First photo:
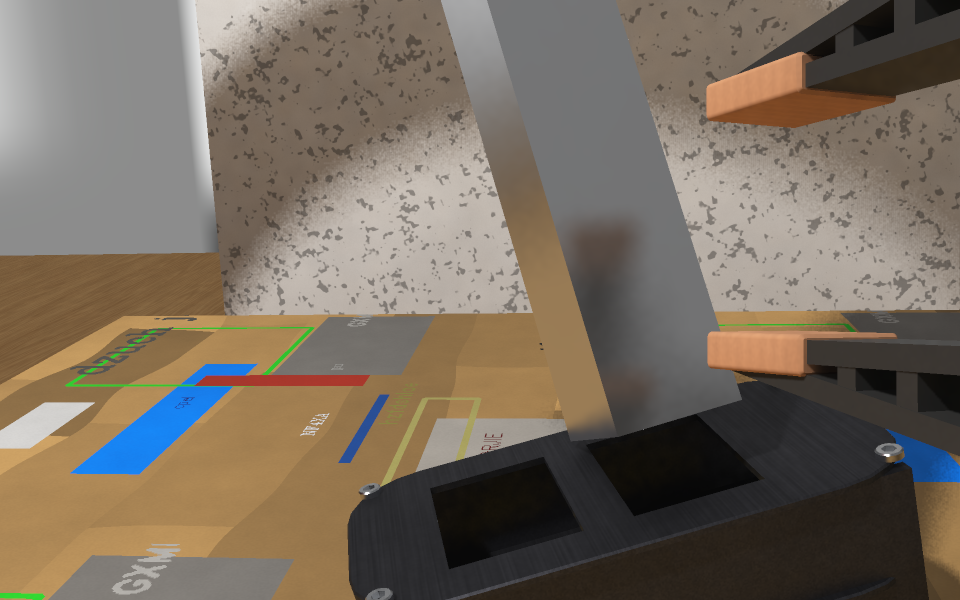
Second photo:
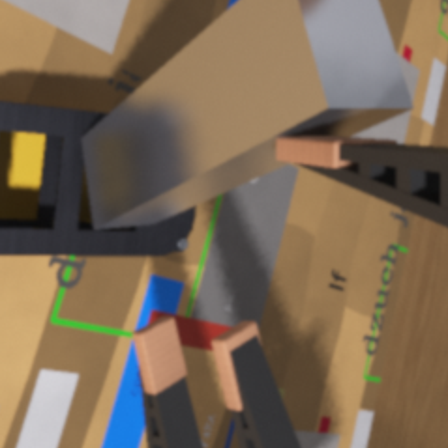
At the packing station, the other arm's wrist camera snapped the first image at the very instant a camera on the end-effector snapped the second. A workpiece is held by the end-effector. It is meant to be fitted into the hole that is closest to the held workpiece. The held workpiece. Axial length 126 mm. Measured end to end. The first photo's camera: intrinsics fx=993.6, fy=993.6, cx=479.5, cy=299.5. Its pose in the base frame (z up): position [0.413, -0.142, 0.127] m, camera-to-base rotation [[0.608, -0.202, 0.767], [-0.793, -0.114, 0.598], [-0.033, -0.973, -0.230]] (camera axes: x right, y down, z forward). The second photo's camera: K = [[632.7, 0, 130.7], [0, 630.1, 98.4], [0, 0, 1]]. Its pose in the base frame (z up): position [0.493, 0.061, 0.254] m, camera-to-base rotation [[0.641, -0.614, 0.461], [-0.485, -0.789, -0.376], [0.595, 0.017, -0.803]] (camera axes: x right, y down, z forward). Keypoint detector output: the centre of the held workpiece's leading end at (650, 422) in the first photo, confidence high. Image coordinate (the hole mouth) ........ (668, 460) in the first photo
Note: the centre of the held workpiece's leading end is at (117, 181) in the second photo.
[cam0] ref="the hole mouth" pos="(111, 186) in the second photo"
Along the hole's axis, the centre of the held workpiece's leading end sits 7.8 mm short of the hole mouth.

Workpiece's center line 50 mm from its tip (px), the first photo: (578, 187)
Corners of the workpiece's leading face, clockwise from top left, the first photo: (570, 441), (676, 409), (742, 399), (618, 436)
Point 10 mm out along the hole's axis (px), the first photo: (659, 414)
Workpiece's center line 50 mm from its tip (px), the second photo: (180, 140)
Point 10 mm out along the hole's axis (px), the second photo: (122, 189)
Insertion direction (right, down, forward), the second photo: [-0.43, 0.00, 0.90]
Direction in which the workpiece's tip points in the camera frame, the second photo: [-0.42, 0.37, 0.83]
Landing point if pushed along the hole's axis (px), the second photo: (109, 178)
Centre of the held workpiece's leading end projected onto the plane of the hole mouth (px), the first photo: (657, 457)

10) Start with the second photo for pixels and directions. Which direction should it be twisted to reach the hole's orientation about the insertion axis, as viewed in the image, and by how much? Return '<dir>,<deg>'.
clockwise,6

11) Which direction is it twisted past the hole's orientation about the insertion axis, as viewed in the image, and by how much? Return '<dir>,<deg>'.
counterclockwise,6

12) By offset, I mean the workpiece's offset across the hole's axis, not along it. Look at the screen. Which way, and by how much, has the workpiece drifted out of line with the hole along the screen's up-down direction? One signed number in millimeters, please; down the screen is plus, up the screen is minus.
-2.4 mm

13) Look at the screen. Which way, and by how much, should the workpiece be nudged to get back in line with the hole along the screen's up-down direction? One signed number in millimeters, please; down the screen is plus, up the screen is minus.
+2.4 mm

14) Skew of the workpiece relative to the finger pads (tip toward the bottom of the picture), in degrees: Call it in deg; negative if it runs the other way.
21

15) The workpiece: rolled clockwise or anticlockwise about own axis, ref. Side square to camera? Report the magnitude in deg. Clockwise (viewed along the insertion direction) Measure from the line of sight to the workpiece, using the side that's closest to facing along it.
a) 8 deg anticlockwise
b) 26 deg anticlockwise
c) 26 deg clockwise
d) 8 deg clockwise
c

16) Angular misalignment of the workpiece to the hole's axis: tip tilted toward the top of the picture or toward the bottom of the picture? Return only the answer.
Down

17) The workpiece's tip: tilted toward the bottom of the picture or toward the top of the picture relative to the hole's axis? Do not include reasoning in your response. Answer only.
Down

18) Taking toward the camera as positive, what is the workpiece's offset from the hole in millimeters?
1.9 mm

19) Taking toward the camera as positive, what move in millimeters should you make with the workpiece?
-1.9 mm
